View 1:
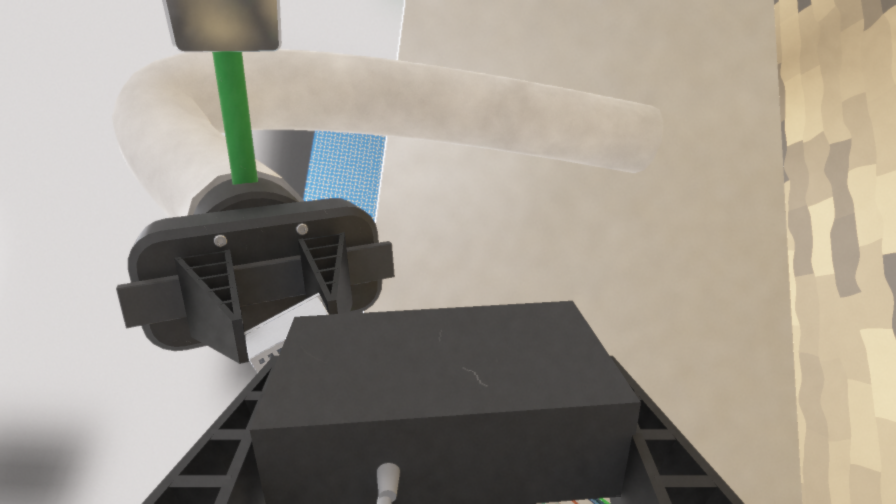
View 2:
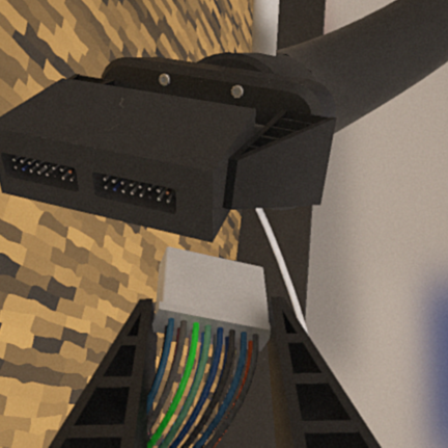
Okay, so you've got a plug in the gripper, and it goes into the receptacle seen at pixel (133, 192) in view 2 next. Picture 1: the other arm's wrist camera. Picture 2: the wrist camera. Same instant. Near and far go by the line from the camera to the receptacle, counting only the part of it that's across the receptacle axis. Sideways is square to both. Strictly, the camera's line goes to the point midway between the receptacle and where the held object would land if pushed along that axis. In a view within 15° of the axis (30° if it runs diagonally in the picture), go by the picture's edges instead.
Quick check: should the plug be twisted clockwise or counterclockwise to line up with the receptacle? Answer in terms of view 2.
counterclockwise
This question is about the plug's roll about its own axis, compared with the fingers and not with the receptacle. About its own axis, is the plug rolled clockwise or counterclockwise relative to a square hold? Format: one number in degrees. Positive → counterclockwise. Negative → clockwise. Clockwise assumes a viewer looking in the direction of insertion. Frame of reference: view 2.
-19
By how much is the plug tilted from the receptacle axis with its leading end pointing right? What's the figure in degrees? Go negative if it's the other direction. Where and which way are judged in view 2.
-21
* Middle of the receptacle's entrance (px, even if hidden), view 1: (392, 352)
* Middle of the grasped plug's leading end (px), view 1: (295, 347)
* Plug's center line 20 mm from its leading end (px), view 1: (286, 323)
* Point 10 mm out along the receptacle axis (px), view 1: (392, 333)
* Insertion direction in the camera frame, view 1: [0.08, 0.38, -0.92]
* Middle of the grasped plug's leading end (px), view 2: (211, 266)
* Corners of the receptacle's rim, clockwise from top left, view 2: (91, 171), (175, 189), (176, 214), (95, 196)
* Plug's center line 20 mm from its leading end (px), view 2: (212, 330)
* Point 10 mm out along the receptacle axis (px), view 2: (117, 211)
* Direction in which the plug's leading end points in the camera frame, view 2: [-0.02, -0.63, 0.77]
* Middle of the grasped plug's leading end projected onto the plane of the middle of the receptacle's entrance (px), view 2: (229, 232)
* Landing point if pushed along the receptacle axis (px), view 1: (284, 378)
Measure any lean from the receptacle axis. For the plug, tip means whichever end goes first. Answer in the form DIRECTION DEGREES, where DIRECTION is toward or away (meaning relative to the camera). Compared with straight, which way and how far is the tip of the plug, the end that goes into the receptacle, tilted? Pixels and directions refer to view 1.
toward 12
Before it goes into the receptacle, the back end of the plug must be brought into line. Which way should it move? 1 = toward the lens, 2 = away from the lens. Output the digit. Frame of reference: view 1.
1
